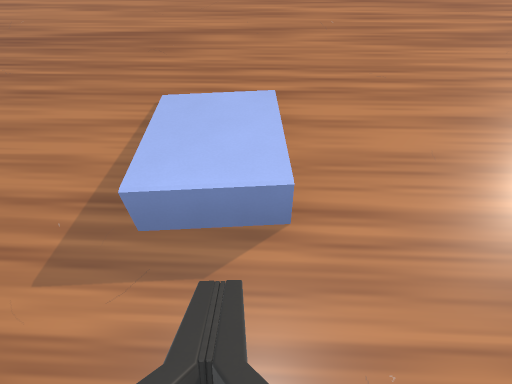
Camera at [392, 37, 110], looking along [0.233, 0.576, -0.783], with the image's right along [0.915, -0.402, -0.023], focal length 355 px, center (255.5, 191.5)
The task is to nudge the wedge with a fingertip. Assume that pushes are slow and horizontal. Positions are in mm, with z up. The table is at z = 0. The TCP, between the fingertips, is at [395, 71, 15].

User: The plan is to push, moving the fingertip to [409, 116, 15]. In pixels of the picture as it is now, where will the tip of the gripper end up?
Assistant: [213, 184]

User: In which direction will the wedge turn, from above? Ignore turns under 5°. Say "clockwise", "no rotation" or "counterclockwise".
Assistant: no rotation
